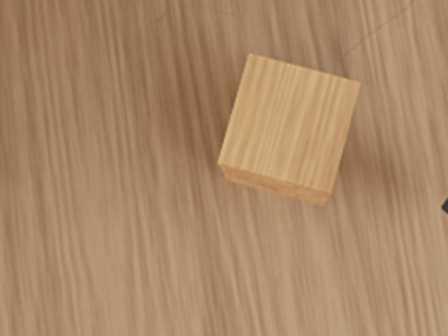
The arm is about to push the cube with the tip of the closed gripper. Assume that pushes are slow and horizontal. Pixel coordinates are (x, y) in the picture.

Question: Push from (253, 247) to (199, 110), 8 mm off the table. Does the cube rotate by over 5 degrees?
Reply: Yes

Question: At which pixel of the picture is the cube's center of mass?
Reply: (288, 135)

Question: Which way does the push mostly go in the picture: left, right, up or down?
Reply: up
